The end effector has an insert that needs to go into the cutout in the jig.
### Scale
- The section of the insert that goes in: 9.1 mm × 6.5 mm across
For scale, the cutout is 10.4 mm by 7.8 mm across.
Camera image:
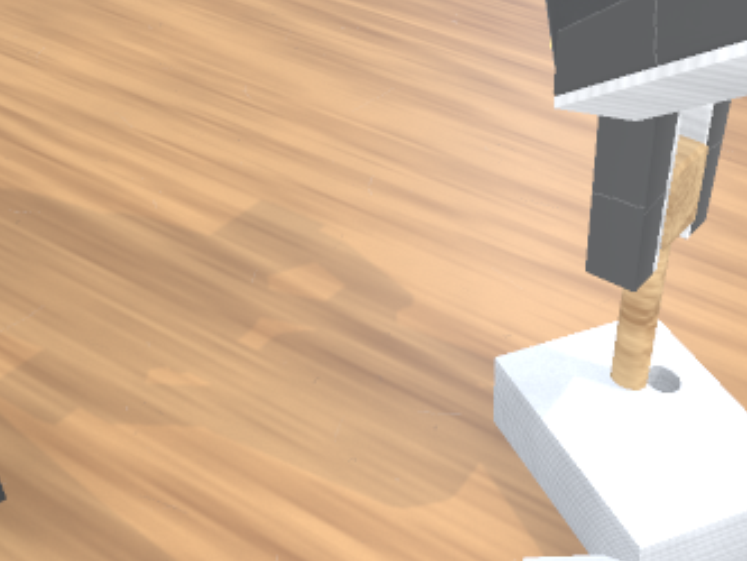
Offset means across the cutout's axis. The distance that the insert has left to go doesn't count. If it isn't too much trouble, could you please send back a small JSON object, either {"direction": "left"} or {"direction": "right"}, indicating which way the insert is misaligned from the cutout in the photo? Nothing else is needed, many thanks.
{"direction": "left"}

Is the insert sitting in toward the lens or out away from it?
in

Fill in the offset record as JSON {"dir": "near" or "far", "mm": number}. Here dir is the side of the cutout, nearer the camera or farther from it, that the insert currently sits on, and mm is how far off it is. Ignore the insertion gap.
{"dir": "near", "mm": 3}

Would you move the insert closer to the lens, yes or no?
No

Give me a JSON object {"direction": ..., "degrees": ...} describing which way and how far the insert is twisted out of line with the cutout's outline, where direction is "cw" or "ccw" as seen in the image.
{"direction": "ccw", "degrees": 30}
